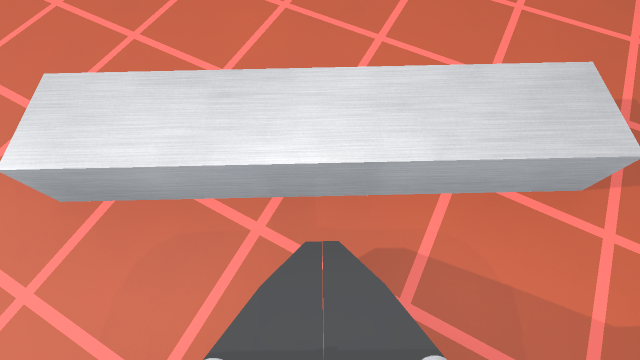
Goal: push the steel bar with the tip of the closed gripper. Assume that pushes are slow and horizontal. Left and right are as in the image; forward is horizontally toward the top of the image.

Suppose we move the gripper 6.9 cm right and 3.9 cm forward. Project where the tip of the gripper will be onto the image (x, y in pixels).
[501, 150]

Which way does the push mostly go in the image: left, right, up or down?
right

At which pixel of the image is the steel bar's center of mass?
[319, 133]

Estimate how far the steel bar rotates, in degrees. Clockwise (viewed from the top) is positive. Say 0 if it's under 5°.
-6
